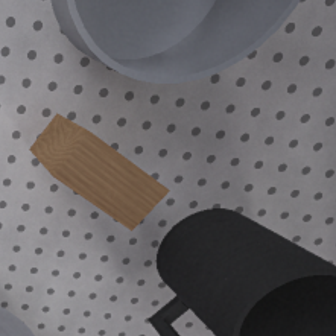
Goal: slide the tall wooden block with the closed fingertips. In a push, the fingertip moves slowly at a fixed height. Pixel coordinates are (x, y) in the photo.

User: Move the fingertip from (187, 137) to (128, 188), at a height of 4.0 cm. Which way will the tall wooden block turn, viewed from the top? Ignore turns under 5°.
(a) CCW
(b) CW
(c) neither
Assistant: b
